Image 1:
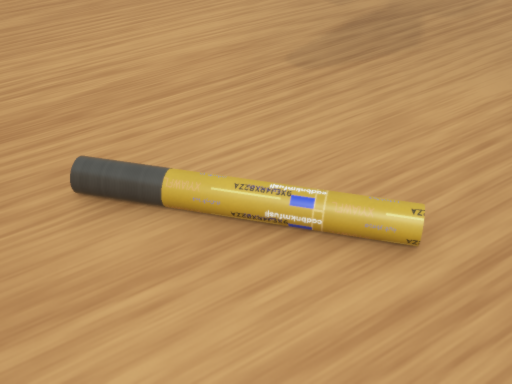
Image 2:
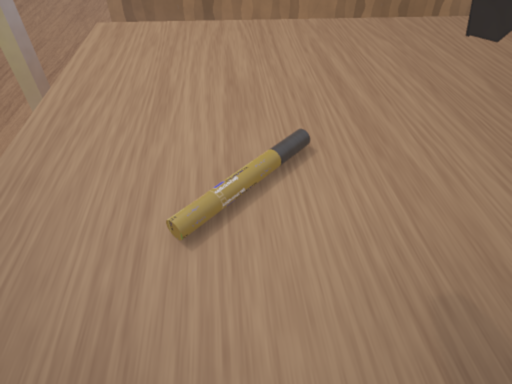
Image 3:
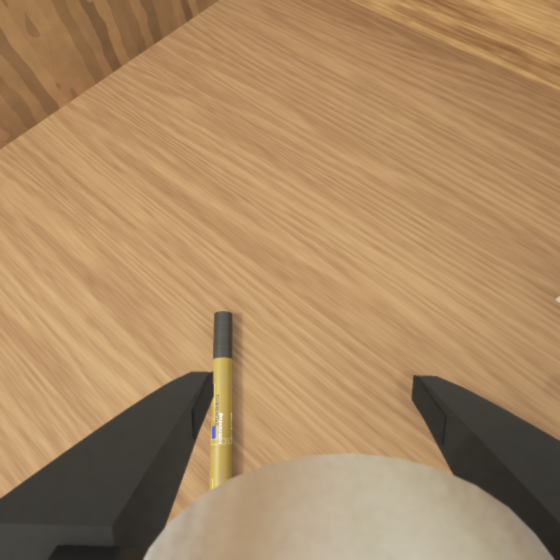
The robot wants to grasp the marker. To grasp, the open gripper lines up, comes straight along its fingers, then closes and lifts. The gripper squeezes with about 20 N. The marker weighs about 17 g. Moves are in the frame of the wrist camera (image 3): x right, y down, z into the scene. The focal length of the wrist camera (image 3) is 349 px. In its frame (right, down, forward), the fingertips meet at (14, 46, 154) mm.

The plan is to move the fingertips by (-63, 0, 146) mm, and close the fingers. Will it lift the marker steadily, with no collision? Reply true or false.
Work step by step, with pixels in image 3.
Open fingertips: (172, 332) and (273, 334)
Their height above the table: 10 mm
Way in: clear.
The fingers overlap it by 11 mm from their tips.
Width at the pads: 15 mm
Once gripped, the pads press on it about 5° from head-on.
Weight: about 17 g
Center of mass: (221, 396)
The pads can hold that.
Answer: true
